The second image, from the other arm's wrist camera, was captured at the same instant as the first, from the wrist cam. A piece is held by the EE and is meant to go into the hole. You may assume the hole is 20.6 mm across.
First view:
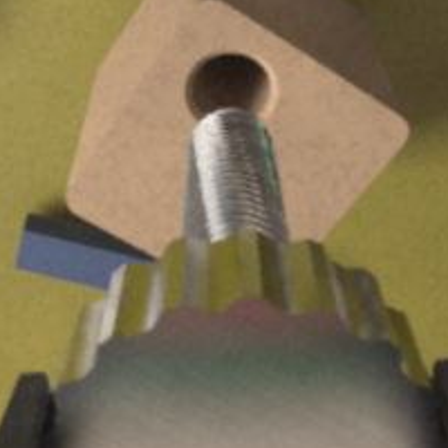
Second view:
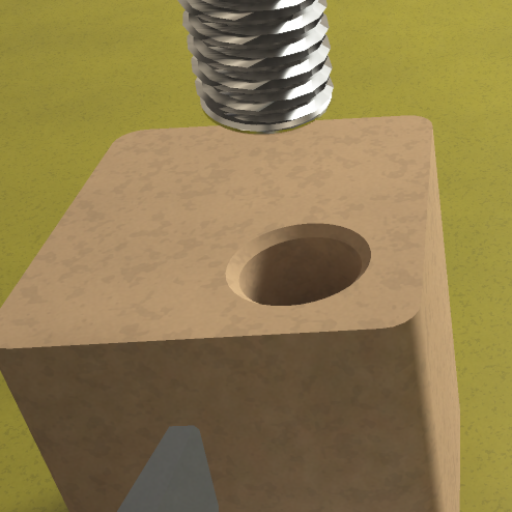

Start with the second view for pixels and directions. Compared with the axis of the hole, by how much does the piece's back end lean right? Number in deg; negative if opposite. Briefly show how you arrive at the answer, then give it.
Tip at (267, 100)
10 mm back along its center line: (259, 40)
If it were straight, that would be at (254, 36)
The difference has a component of 4.5 px right
At about 7.14 px/mm, that's 4.5 / 7.14 = 0.6 mm
Its back end leans asin(0.6 / 10) = 3° that way, so its tip points left
So: +3
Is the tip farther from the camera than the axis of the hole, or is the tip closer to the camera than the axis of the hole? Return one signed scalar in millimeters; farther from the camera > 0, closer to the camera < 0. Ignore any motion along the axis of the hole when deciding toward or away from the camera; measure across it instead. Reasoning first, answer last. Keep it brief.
The second view: tip at (267, 100), hole at (299, 261)
The first view: tip at (231, 147), hole at (231, 92)
Let g be the gap along the axis, d the offset away from the second view's camera, and s the offset to the right in the second view
s ≈ 0.4 mm
In the second view it looks 24.7 mm out along the axis: 0.84 g + 0.55 d = 24.7
In the first view it looks 12.7 mm out along the axis: 0.42 g + 0.84 d - 0.34 s = 12.7
Solving: g = 28.8 mm, d = 0.9 mm
So: +0.9
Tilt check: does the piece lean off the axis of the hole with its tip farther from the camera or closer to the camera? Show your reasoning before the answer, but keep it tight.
If it were straight, the piece would be seen about 67° from end-on
It's seen about 58° from end-on
Its back end leans 67 - 58 = 9° closer to the camera, so its tip points farther from the camera
So: farther
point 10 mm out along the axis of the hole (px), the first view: (232, 109)
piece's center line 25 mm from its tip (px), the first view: (232, 185)
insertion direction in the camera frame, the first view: [-0.03, -0.54, 0.84]
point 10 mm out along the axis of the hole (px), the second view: (288, 211)
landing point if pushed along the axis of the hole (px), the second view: (300, 258)
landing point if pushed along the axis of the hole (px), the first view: (228, 95)
